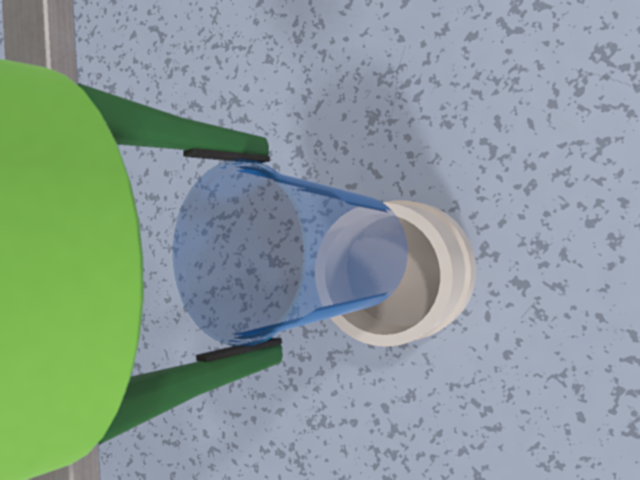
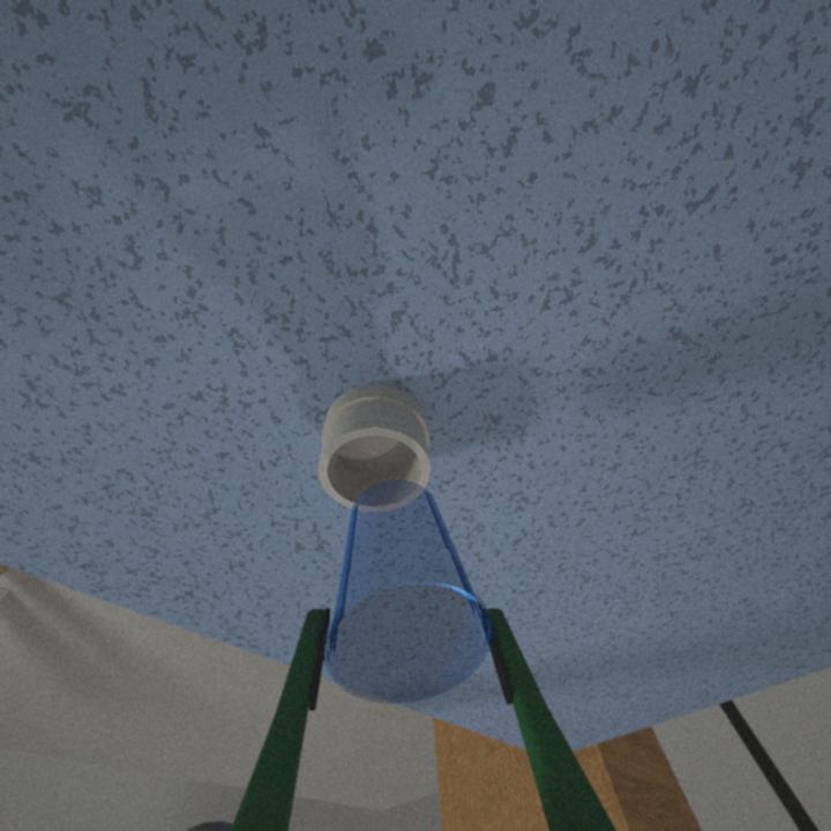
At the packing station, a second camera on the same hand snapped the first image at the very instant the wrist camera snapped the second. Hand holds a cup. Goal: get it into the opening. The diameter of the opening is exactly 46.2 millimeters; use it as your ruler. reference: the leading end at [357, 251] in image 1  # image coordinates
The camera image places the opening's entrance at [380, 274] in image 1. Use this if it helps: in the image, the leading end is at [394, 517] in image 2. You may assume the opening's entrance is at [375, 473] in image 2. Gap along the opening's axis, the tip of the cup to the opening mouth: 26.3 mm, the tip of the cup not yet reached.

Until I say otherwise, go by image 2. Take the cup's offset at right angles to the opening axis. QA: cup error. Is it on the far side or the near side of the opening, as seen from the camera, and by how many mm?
Far side, 2 mm

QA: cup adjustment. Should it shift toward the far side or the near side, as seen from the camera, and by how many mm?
Near side, 2 mm

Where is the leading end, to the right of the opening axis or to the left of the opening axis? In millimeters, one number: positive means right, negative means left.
9

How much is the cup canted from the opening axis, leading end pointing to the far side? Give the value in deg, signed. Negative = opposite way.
11.9

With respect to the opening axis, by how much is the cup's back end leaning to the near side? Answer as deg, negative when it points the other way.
11.9

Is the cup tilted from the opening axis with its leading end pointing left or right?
left

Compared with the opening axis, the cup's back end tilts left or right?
right
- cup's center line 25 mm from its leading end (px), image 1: [313, 251]
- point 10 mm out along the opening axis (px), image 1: [371, 276]
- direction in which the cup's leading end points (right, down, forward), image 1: [0.61, 0.03, 0.80]
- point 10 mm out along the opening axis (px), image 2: [374, 487]
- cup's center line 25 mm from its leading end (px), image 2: [400, 559]
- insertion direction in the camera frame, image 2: [-0.07, -0.54, 0.84]
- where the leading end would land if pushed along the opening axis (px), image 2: [393, 476]
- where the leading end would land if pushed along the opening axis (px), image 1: [382, 249]

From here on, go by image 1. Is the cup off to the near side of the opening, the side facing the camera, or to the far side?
near

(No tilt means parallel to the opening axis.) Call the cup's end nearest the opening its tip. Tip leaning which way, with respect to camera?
Toward the camera.

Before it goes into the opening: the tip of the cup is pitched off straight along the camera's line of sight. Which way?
Toward the lens

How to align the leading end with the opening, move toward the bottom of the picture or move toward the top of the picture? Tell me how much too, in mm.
9 mm down
